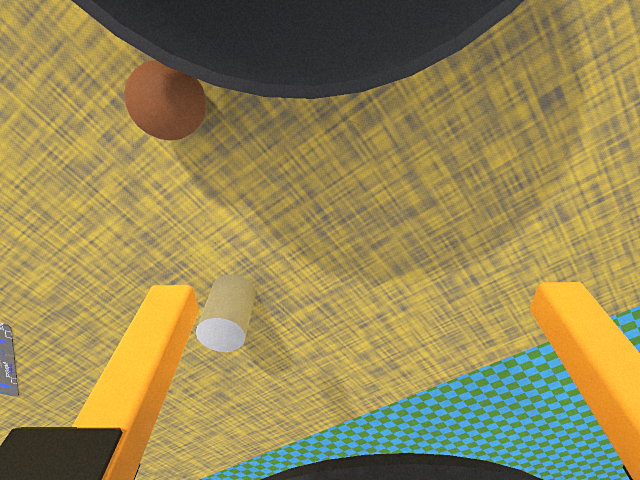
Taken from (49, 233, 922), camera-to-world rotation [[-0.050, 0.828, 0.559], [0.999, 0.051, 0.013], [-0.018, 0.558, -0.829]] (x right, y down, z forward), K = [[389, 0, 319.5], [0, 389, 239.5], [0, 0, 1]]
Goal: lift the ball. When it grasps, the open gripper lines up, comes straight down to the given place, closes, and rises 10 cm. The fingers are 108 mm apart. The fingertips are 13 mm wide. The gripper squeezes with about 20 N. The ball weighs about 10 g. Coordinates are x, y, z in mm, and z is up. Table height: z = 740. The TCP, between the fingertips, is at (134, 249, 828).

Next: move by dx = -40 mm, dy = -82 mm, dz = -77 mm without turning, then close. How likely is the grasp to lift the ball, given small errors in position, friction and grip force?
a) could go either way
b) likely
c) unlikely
b

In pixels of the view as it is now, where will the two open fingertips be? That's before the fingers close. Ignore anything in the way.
(46, 97) and (295, 92)
